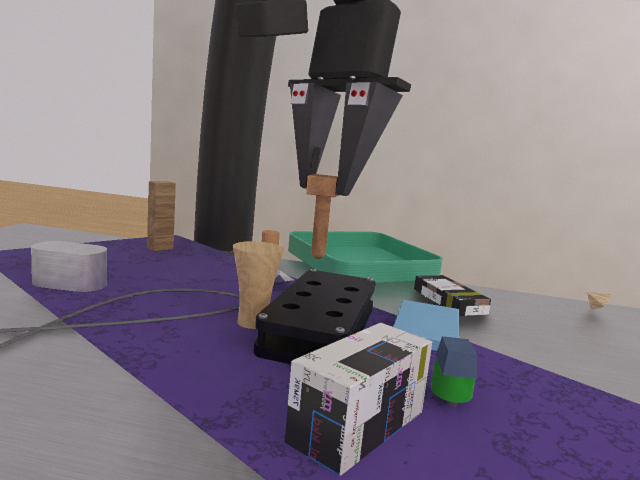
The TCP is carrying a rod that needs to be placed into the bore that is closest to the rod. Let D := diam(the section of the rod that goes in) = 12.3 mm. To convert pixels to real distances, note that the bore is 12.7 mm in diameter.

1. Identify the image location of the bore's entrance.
[314, 282]
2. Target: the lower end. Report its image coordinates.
[317, 258]
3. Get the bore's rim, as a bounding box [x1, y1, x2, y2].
[306, 280, 321, 285]
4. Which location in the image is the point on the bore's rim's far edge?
[314, 280]
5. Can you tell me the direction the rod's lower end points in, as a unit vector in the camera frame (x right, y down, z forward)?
[-0.09, 0.97, 0.20]
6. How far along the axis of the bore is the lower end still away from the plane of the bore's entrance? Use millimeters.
21.0 mm
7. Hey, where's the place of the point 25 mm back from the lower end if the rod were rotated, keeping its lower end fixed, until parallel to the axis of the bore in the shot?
[320, 229]
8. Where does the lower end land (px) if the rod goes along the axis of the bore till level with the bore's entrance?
[315, 282]
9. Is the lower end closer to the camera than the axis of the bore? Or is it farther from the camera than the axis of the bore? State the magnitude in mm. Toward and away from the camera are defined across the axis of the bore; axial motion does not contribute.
Hard to tell from this view: probably between 2.0 mm closer and 11.0 mm farther. I'd look again from closer, or from another side.
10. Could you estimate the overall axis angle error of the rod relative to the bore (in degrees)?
0.0
